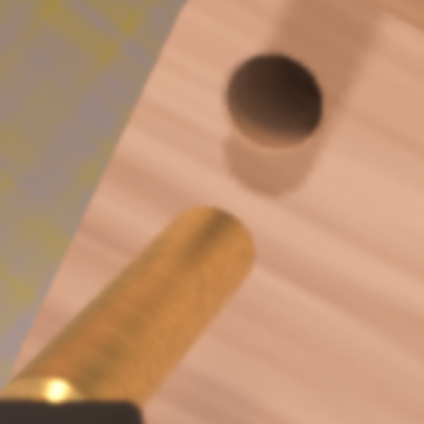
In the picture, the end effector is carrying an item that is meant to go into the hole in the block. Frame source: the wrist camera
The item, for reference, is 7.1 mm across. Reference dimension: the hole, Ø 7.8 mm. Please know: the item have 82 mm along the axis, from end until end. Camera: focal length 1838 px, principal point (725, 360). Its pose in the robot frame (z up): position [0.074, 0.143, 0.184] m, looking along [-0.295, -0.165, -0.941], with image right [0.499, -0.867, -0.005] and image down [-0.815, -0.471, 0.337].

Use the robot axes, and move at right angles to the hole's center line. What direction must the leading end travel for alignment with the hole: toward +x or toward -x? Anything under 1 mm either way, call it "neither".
+x

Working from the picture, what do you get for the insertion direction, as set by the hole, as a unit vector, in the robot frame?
[0.00, 0.00, -1.00]

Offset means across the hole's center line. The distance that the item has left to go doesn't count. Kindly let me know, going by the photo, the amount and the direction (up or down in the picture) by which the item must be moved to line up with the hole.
Up, 9.6 mm

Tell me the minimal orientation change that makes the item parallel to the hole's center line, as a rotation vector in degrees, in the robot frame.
[0, 2, 0]

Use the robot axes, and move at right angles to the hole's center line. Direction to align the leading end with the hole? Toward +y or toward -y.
+y

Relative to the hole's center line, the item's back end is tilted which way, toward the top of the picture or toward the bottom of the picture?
down

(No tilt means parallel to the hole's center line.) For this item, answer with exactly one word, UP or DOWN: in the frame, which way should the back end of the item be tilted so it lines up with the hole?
UP

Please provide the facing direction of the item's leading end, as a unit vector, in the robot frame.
[0.03, 0.01, -1.00]
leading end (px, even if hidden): (211, 247)
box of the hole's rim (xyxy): [224, 54, 322, 149]
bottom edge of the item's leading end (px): (215, 282)
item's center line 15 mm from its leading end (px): (152, 313)
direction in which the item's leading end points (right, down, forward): [0.01, -0.36, 0.93]
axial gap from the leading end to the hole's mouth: 0.0083 m
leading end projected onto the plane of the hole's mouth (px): (239, 218)
